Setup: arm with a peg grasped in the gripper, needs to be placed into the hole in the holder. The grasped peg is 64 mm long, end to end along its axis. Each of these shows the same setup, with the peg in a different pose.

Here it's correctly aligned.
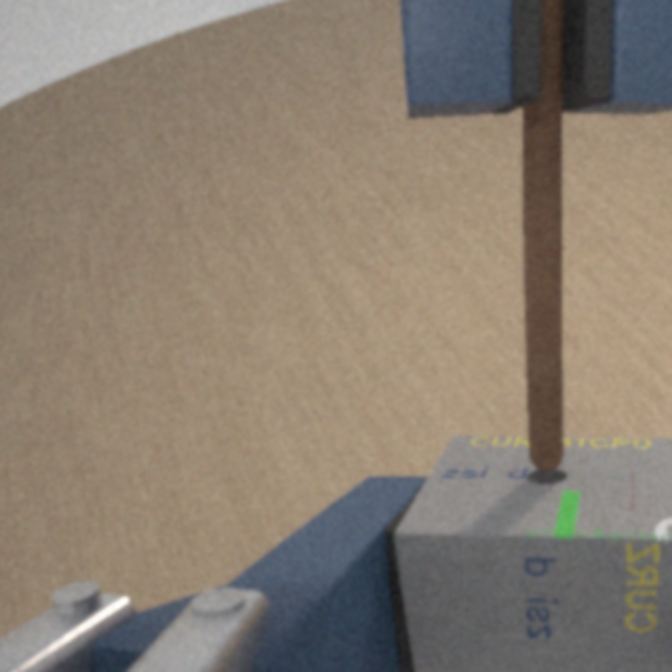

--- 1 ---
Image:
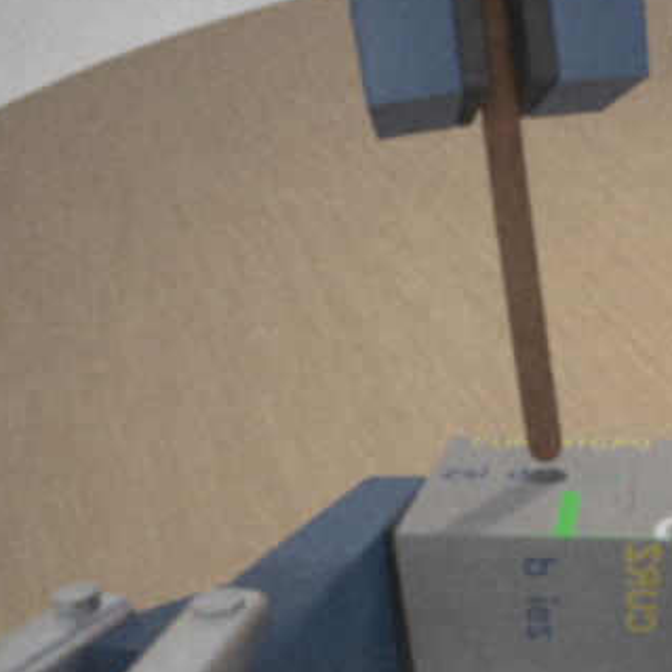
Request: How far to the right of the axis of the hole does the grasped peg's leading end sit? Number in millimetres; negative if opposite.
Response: 0.1
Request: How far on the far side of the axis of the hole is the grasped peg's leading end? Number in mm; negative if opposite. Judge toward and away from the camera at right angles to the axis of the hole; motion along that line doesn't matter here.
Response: 0.1
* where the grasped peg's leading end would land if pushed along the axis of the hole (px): (547, 475)

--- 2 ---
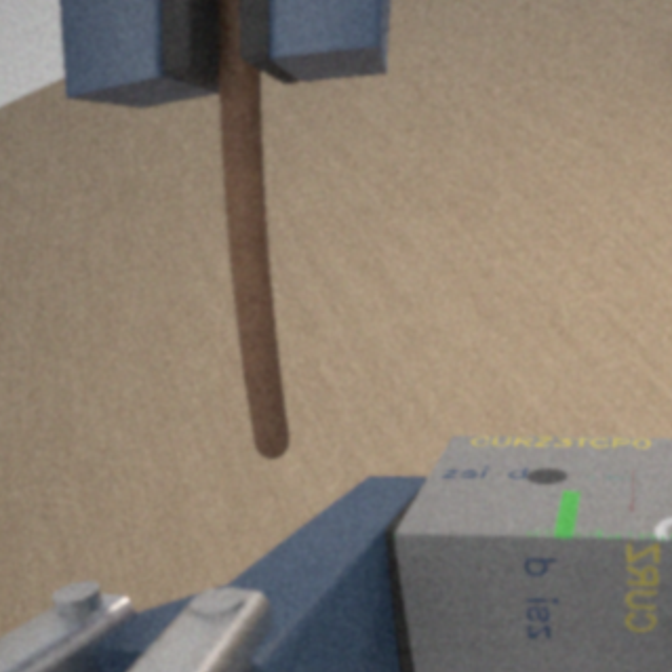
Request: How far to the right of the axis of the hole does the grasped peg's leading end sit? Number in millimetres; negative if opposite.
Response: -30.8
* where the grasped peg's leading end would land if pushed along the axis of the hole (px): (283, 506)

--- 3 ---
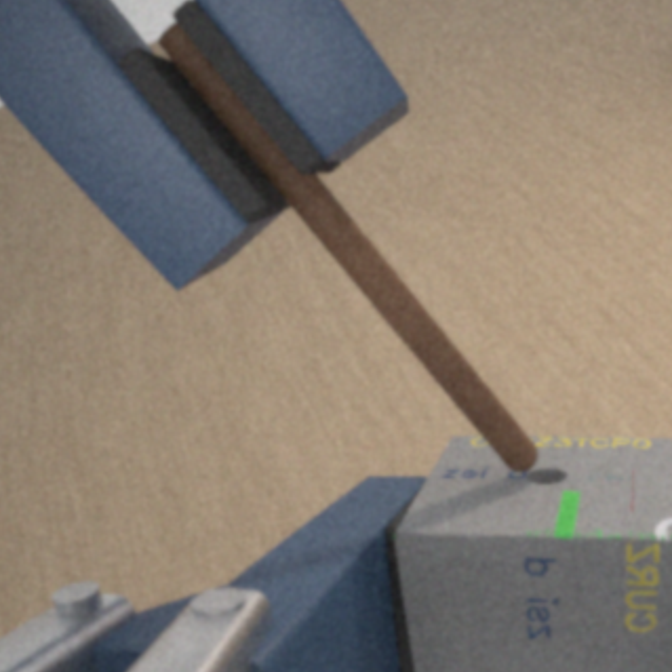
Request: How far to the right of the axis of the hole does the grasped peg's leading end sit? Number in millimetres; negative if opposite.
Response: -1.9
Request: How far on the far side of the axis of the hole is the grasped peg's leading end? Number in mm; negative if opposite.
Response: 0.3
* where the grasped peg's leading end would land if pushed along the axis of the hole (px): (531, 475)

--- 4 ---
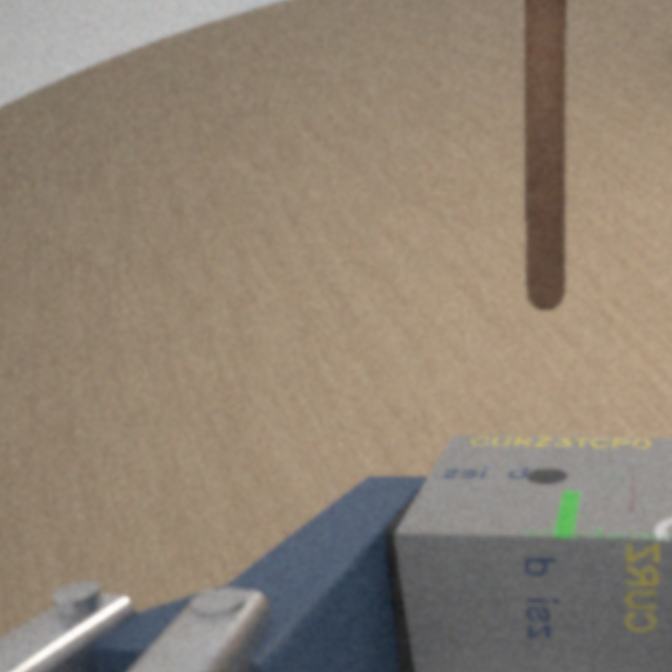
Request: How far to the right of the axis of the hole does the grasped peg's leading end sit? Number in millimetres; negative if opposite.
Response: 0.3
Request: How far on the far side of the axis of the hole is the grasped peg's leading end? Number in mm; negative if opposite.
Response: -1.8
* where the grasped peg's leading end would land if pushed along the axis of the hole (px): (549, 482)

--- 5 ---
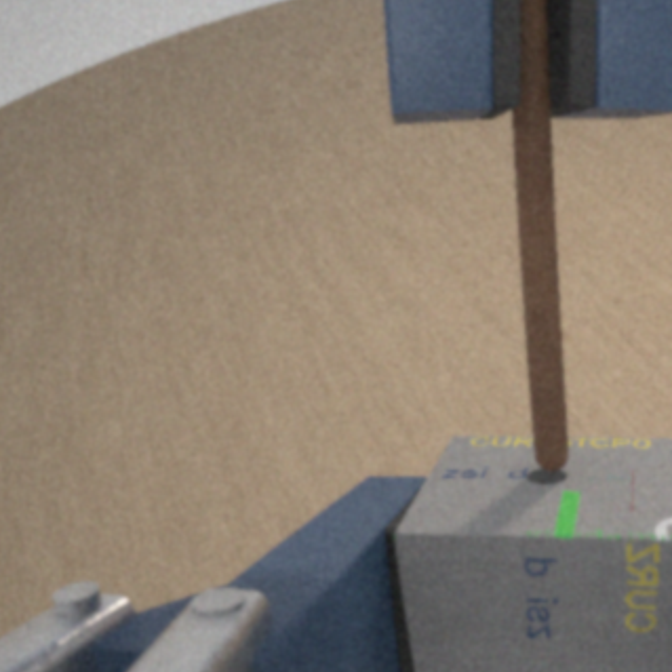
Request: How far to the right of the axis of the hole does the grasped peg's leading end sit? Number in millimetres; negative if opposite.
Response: 0.7
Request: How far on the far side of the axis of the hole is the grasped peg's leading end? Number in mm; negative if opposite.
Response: 1.0
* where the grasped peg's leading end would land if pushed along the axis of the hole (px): (552, 472)

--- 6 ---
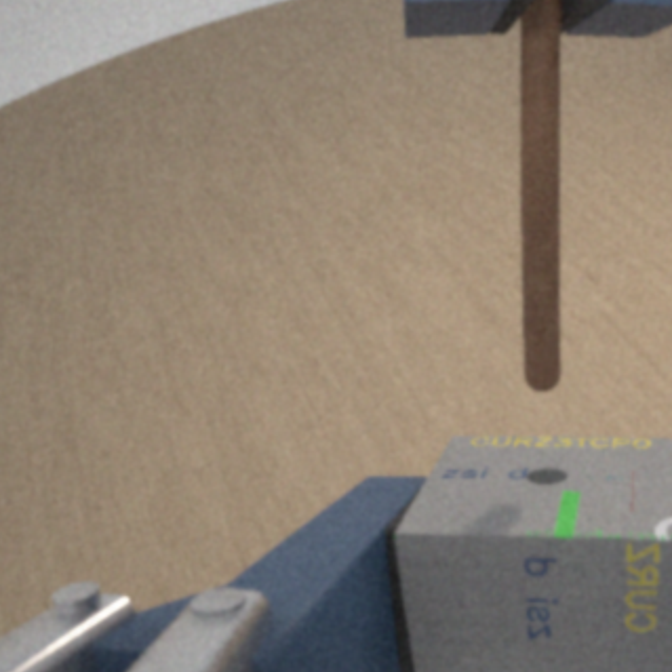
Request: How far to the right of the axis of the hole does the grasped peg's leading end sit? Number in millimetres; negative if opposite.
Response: -0.2
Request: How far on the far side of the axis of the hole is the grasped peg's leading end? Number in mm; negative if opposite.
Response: 0.0
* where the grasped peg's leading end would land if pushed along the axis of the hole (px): (545, 476)
